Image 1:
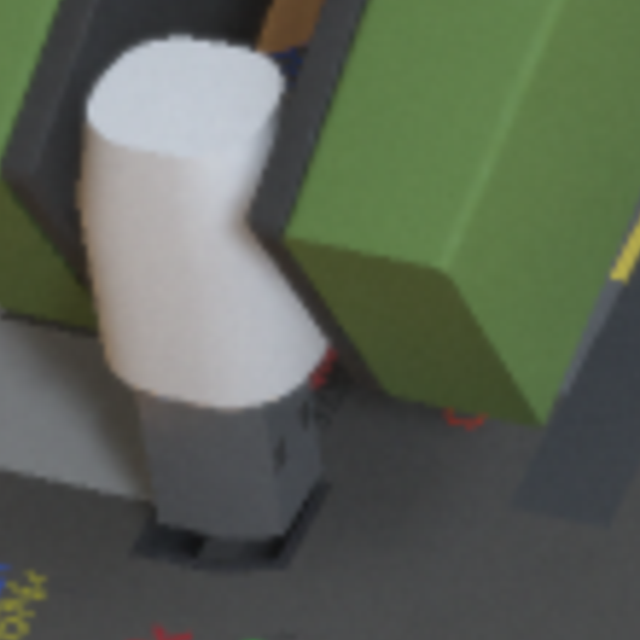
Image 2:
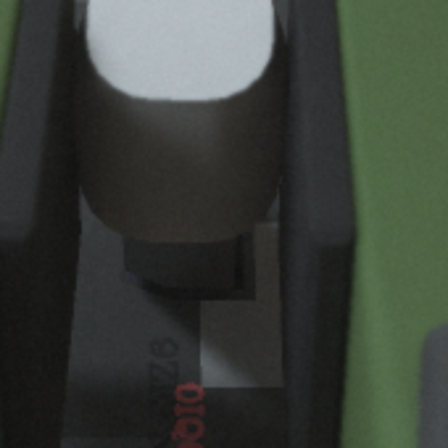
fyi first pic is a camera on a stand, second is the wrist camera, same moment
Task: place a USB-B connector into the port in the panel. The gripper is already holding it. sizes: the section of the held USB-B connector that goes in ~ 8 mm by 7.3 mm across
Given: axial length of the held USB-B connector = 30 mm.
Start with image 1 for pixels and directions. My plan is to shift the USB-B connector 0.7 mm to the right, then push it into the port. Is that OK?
Not yet. That move goes the wrong way. Move the USB-B connector 0.7 mm to the left. Then guide it straight in.
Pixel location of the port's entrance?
(235, 511)
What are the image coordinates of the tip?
(245, 492)
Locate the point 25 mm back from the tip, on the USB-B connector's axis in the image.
(195, 164)
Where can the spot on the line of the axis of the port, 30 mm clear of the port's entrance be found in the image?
(169, 123)
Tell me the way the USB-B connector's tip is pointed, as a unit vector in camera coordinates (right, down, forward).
[0.18, 0.73, 0.66]
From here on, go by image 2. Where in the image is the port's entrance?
(187, 232)
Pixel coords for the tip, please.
(180, 233)
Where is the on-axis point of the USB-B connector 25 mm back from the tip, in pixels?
(180, 63)
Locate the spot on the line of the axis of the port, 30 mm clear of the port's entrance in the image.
(188, 10)
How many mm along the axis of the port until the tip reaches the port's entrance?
1.1 mm
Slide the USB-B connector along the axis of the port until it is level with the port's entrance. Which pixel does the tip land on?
(180, 239)
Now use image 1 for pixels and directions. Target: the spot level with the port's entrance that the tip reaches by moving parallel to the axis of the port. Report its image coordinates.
(247, 506)
